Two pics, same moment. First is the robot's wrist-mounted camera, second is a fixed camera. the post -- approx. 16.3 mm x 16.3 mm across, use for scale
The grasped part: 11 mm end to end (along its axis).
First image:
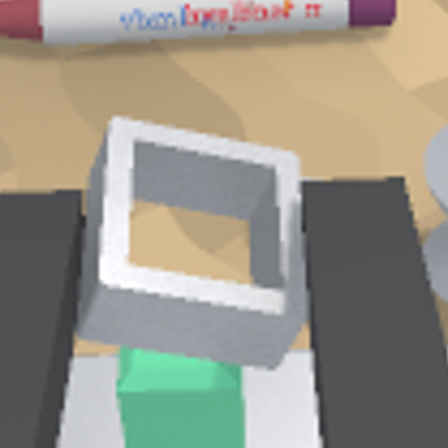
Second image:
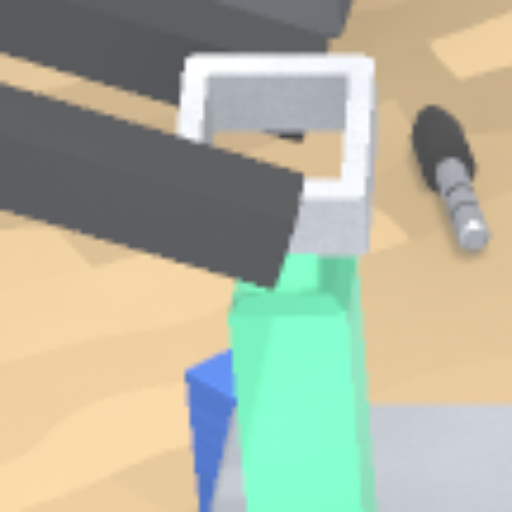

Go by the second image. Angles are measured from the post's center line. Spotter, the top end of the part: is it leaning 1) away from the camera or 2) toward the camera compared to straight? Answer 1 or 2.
2
